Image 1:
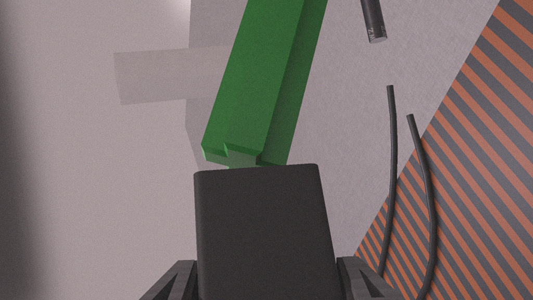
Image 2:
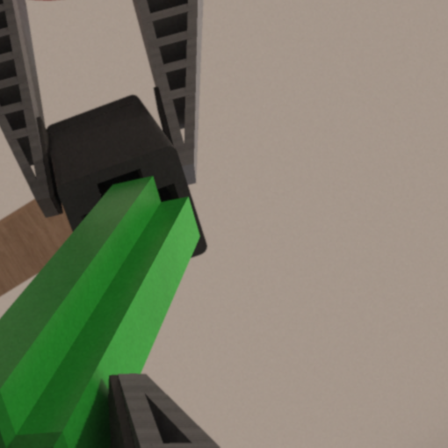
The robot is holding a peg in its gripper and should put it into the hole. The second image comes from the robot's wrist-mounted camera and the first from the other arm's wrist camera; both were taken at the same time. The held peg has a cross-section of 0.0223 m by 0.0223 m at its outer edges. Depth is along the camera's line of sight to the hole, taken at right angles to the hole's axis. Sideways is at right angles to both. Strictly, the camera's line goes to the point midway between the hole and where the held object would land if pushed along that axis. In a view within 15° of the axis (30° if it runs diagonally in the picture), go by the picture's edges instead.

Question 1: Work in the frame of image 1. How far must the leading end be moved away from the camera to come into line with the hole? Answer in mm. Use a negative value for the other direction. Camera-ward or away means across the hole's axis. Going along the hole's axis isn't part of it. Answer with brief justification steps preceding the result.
Image 1: leading end at (241, 165), hole at (253, 192)
Image 2: leading end at (147, 224), hole at (133, 219)
Let g be the gap along the axis, d the offset away from image 1's camera, and s the offset to the right in image 1
s ≈ -2.4 mm
In image 1 it looks 7.2 mm out along the axis: 0.92 g - 0.39 d = 7.2
In image 2 it looks 2.2 mm out along the axis: 0.4 g + 0.91 d - 0.12 s = 2.2
Solving: g = 7.3 mm, d = -1.1 mm
Answer: 1.1
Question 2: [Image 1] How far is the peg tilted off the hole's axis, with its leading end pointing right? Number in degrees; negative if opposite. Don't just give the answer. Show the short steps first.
Leading end at (241, 165)
50 mm back along its center line: (286, 12)
If it were straight, that would be at (227, 22)
The difference has a component of 58.1 px right
At about 3.27 px/mm, that's 58.1 / 3.27 = 17.8 mm
Its rear end leans asin(17.8 / 50) = 21° that way, so its leading end points left
Answer: -21
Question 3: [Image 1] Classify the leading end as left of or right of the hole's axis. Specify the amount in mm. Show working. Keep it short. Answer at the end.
Leading end at (241, 165), hole at (253, 192)
Gap along the axis ≈ 7.3 mm
Pushed straight in, it lands at (244, 191)
Its miss has a component of 9.4 px left
Scale that way ≈ 3.91 px/mm
Offset = 9.4 / 3.91 = 2.4 mm
Answer: 2.4 mm left
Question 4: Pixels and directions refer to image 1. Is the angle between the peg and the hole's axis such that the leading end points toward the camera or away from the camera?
away
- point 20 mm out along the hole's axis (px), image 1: (246, 125)
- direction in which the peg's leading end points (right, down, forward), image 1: [-0.25, 0.91, -0.34]
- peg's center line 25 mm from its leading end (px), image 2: (121, 266)
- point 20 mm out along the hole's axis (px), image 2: (147, 254)
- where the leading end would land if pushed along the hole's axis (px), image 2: (142, 212)
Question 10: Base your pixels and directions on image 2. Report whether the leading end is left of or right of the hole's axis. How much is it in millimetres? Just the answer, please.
2.6 mm right
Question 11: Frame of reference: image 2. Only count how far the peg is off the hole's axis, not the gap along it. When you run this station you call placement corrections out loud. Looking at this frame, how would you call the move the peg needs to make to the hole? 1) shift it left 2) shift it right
1
